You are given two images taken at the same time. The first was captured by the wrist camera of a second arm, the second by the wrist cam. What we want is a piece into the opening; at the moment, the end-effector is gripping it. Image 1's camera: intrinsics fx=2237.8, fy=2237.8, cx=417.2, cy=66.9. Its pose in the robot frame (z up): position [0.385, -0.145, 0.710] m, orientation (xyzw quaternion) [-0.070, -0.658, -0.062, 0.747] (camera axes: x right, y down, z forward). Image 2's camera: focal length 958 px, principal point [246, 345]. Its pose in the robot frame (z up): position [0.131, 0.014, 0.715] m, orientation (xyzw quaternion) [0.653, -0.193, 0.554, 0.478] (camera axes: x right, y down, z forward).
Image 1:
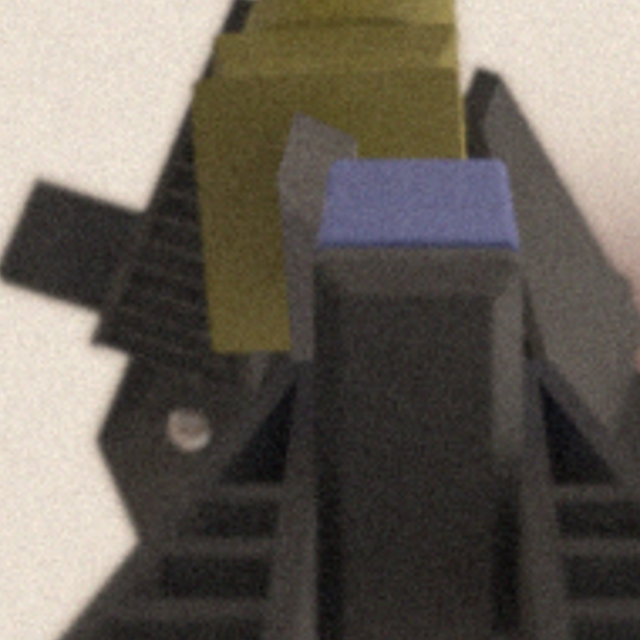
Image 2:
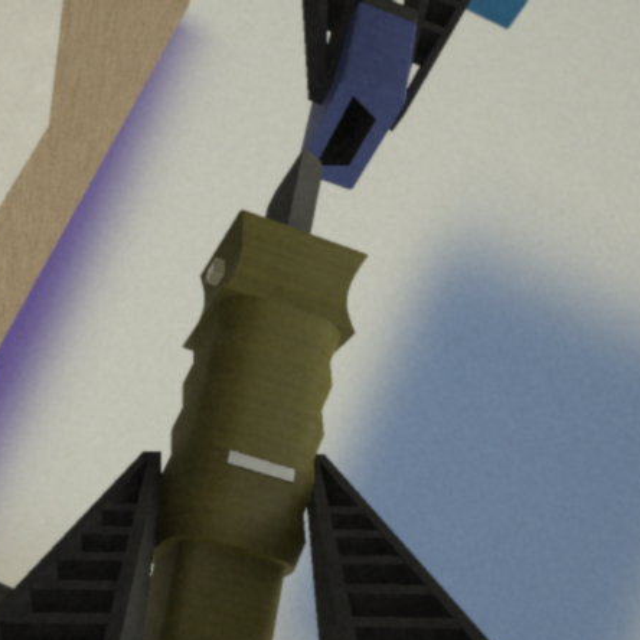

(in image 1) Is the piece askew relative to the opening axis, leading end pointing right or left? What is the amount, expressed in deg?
Left, 1°

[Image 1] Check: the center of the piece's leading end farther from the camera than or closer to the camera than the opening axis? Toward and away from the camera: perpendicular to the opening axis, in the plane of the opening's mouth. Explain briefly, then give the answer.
Image 1: leading end at [315, 300], opening at [417, 344]
Image 2: leading end at [299, 173], opening at [347, 137]
Let g be the gap along the axis, d the offset away from image 1's camera, and s the offset to the right in image 1
s ≈ -6.9 mm
In image 1 it looks 2.9 mm out along the axis: 0.31 g - 0.95 d - 0.08 s = 2.9
In image 2 it looks 6.9 mm out along the axis: 0.71 g - 0.7 d + 0.11 s = 6.9
Solving: g = 12.3 mm, d = 1.5 mm
=> Farther

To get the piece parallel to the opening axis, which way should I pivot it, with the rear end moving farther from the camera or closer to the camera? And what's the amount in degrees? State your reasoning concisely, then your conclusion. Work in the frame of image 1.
Leading end at [315, 300]
50 mm back along its center line: [355, 92]
If it were straight, that would be at [340, 140]
The difference has a component of 49.3 px closer to the camera
At about 10.89 px/mm, that's 49.3 / 10.89 = 4.5 mm
Its rear end leans asin(4.5 / 50) = 5° that way, so its leading end points farther from the camera
=> Farther, 5°

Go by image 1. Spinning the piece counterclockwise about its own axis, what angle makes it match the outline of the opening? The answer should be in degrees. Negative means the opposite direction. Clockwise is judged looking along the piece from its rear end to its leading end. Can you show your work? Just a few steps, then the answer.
Across its leading end, its midline runs from [289, 302] to [341, 299]
Matched to the opening, that would run from [289, 300] to [341, 301]
So it's rolled about 3° clockwise
=> 3
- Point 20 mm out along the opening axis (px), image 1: [417, 257]
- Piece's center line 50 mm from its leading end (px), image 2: [239, 460]
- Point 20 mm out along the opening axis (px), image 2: [330, 227]
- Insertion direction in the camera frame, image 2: [0.19, -0.83, 0.53]
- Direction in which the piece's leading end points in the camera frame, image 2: [0.19, -0.87, 0.45]
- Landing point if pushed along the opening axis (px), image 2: [311, 120]
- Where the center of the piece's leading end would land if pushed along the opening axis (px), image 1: [306, 357]

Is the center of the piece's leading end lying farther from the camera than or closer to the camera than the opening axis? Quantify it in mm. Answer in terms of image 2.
Closer, 2.3 mm

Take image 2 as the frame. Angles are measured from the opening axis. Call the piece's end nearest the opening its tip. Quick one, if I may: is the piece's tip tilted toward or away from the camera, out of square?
Toward

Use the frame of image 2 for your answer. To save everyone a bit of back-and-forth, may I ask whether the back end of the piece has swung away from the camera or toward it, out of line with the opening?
Away
